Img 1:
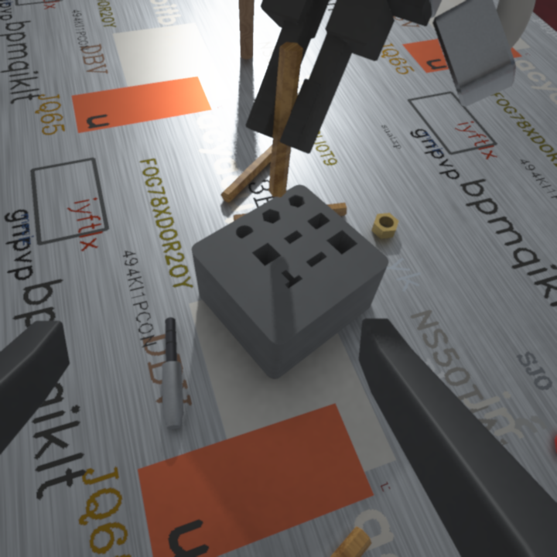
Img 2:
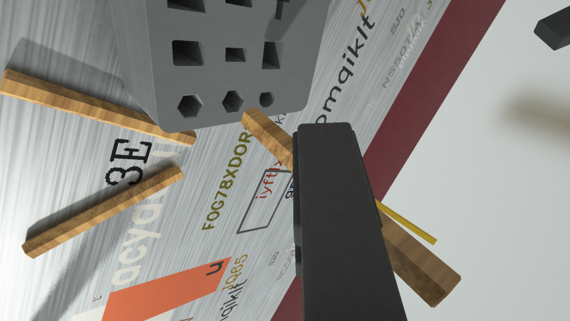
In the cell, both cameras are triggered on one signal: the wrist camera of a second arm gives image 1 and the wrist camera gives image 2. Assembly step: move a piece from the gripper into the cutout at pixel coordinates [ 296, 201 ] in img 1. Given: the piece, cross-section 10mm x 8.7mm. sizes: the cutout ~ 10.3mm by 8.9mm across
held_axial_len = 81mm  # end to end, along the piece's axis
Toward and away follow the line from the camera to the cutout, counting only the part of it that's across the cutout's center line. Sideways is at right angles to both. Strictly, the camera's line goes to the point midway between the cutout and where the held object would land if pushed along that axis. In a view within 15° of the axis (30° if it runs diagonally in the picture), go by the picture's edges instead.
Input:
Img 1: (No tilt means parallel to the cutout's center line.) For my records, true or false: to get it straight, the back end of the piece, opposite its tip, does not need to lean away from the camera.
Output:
True
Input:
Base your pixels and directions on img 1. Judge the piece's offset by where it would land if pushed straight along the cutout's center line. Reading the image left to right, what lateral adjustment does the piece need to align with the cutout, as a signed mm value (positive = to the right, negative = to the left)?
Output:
+11.7 mm
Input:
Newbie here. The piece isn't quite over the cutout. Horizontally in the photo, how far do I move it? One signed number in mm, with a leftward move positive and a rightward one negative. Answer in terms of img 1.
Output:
-11.7 mm
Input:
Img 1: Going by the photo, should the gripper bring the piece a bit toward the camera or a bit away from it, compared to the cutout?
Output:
A bit away from the camera, 11.7 mm.
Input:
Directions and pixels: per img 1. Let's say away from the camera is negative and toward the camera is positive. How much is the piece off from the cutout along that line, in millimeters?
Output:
+11.7 mm
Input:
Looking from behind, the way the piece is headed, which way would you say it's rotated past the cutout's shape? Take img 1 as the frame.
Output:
Counterclockwise.
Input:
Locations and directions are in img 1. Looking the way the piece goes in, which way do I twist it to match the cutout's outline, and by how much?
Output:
Clockwise, 18°
